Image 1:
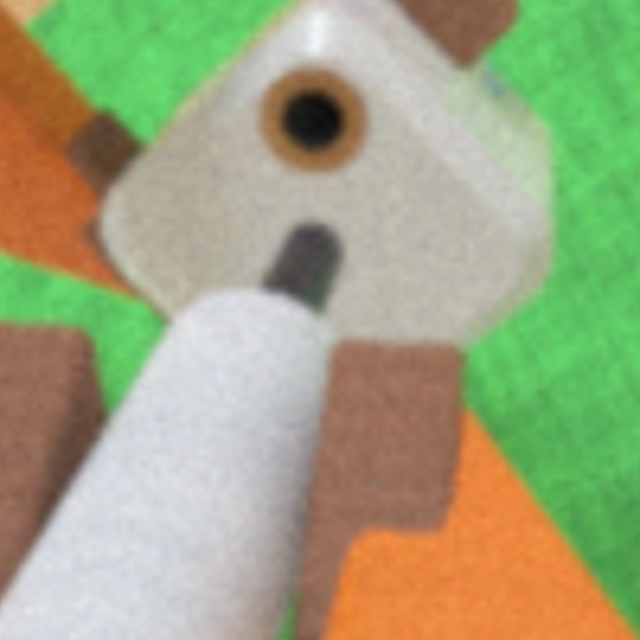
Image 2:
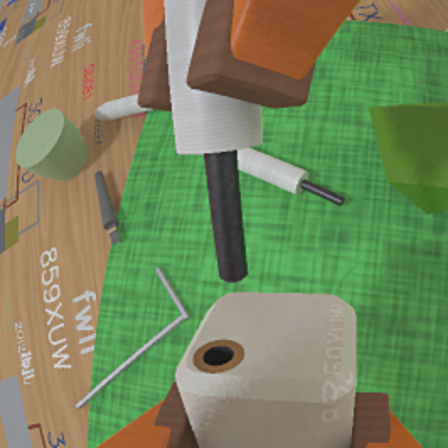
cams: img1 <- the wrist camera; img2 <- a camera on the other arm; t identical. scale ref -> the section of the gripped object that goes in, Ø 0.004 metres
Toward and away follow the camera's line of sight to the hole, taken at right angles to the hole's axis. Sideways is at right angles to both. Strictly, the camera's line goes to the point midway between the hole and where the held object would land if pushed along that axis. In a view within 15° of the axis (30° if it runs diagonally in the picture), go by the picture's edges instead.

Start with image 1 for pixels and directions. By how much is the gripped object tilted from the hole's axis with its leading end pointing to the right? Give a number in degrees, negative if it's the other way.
1

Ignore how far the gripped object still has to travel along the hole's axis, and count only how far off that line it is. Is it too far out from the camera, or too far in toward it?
Too far out from the camera, 4.1 mm.

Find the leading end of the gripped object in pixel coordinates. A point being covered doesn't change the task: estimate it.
(314, 248)

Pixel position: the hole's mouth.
(313, 120)

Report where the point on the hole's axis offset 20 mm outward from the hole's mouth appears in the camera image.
(255, 230)

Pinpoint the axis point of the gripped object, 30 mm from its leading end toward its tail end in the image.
(197, 507)

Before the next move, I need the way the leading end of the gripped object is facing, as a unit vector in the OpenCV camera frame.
[0.14, -0.33, 0.93]

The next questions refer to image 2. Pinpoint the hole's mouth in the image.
(218, 355)

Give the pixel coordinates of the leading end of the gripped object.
(234, 278)

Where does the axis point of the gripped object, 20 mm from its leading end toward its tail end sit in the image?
(218, 129)

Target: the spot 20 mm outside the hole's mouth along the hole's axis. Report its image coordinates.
(193, 220)

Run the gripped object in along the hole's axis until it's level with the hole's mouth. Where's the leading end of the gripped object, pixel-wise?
(242, 336)

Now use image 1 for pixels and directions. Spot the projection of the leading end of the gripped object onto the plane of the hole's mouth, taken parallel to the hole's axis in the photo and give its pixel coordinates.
(337, 193)

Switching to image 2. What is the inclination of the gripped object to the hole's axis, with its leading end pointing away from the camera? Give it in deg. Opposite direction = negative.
1
